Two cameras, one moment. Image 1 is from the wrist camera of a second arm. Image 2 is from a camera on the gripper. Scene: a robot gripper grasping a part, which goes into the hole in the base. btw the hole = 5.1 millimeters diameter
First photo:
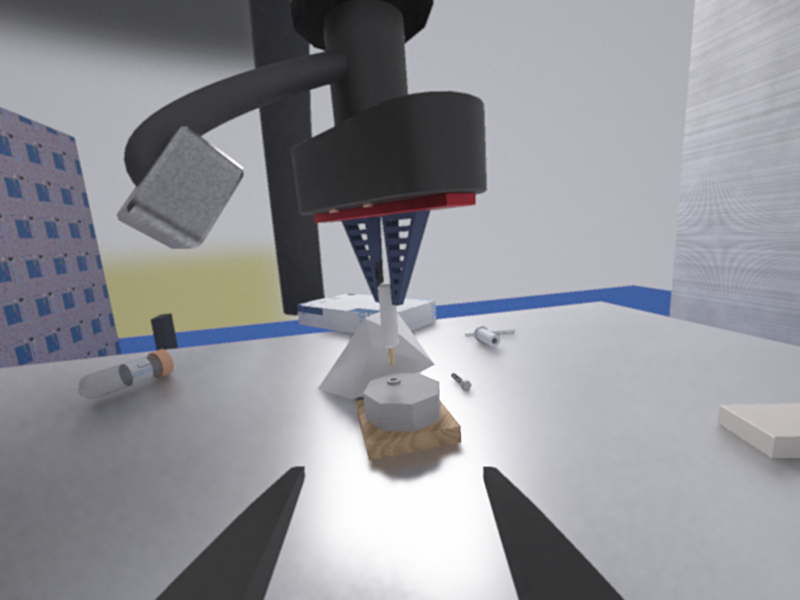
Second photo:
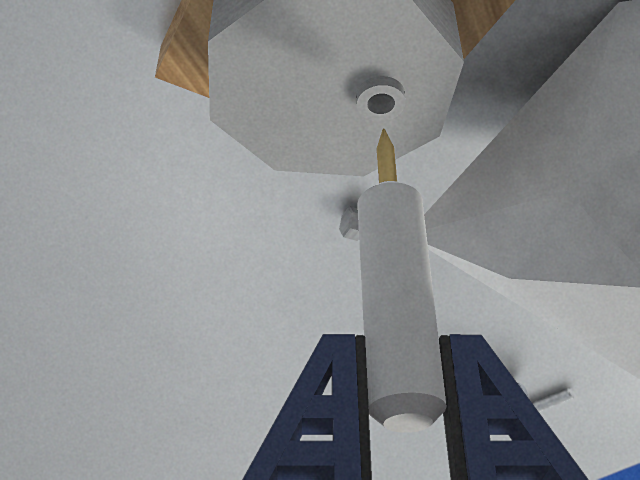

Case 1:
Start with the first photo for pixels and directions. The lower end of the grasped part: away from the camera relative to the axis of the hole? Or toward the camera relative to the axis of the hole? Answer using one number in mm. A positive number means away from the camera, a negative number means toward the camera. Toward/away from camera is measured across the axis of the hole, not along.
-0.3
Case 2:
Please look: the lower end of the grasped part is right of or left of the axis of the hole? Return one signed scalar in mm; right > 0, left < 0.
-0.5
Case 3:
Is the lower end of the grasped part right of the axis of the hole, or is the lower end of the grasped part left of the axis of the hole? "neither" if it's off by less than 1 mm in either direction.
neither
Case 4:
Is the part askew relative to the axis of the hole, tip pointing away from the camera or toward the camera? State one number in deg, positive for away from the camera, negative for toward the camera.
-1
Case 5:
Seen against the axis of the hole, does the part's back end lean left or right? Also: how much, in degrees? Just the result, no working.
0 degrees
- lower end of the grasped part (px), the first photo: [392, 368]
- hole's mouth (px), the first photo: [393, 379]
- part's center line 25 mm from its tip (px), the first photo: [389, 330]
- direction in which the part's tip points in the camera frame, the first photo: [0.06, 0.98, 0.18]
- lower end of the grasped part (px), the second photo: [383, 129]
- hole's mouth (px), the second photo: [381, 103]
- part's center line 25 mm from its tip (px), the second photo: [393, 243]
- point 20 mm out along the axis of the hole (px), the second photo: [387, 186]
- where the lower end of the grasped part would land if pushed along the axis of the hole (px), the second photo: [381, 101]
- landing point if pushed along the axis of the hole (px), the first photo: [392, 379]
